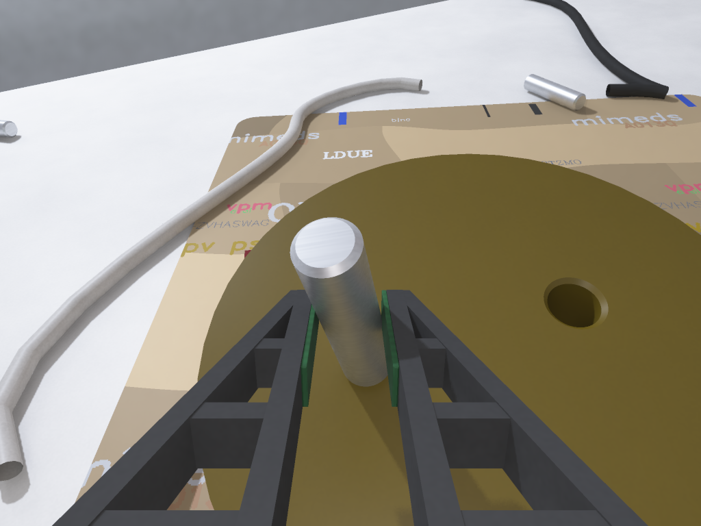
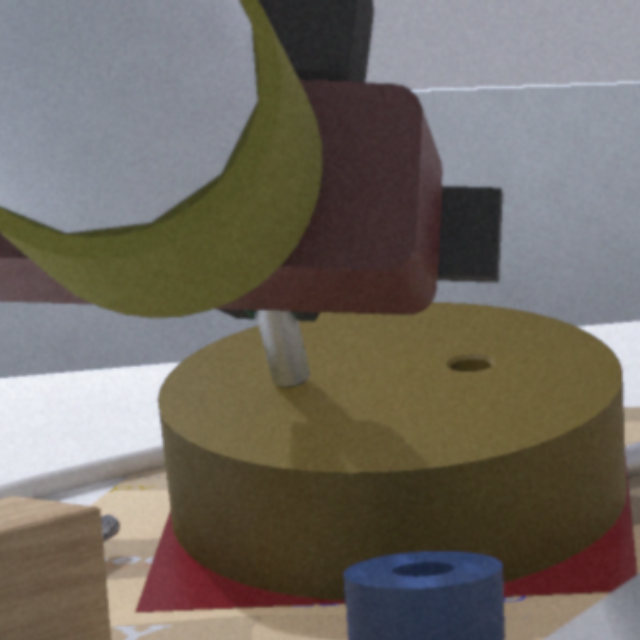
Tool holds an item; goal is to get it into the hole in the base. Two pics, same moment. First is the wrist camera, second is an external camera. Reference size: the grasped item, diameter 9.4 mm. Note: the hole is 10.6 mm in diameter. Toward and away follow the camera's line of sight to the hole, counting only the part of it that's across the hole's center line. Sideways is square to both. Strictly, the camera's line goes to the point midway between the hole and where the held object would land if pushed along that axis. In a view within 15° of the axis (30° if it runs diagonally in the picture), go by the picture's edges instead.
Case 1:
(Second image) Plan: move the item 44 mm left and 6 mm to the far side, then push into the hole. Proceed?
Not yet. That move goes the wrong way. Swing the item's back end 7° right and 2° to the far side, pivoting on its tip. Move the item 44 mm right and 6 mm to the far side. Then push it straight in.
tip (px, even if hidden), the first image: (367, 364)
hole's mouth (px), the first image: (575, 302)
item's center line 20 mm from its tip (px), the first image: (350, 314)
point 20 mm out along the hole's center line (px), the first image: (612, 238)
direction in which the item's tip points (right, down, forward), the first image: [0.16, 0.54, 0.83]
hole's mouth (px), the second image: (470, 362)
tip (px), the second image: (292, 381)
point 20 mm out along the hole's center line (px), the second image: (466, 287)
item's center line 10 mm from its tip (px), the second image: (283, 344)
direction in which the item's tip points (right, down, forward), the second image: [0.13, 0.88, 0.46]
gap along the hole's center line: 1 mm
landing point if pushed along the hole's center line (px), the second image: (292, 383)
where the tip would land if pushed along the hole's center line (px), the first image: (367, 365)
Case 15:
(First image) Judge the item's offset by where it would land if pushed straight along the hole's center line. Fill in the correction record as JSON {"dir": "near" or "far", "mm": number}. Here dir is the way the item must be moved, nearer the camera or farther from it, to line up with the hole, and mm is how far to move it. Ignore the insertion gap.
{"dir": "far", "mm": 29}
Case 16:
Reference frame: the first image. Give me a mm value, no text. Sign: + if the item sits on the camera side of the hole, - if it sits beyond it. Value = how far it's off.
29
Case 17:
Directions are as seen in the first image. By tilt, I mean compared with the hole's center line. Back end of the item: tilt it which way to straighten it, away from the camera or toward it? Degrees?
Away from the camera, 6°
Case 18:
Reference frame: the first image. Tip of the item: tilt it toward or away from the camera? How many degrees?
Toward, 6°
